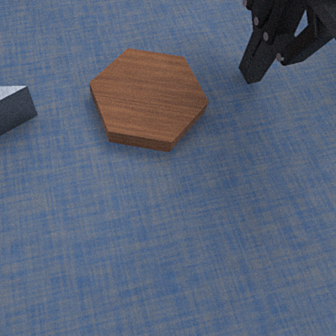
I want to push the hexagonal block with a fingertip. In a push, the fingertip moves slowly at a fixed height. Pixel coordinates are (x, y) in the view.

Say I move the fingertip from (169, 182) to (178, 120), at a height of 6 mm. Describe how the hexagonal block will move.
It slides, and turns counterclockwise by about 20° (seen from above).
